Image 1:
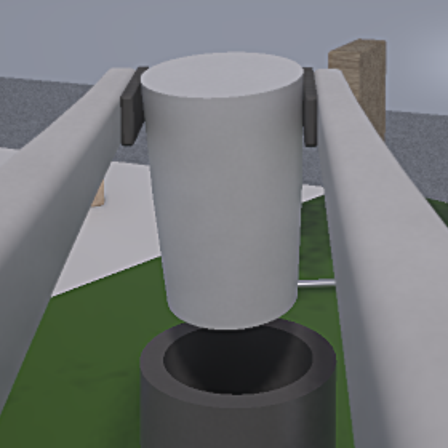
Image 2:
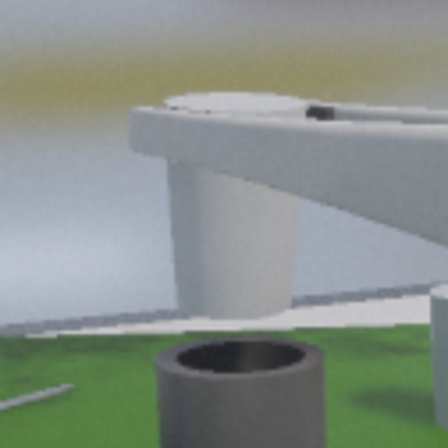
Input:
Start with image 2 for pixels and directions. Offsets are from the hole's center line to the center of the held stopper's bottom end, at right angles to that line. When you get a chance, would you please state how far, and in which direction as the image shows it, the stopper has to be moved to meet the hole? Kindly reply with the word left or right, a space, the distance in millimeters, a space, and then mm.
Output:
right 1 mm

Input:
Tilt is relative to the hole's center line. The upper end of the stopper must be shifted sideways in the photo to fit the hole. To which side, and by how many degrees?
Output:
Left, 2°

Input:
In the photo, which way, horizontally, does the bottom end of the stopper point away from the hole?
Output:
Left

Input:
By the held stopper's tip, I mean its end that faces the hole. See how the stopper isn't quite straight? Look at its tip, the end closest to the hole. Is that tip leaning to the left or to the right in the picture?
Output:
Left

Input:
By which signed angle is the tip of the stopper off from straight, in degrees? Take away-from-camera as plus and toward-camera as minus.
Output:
+6°
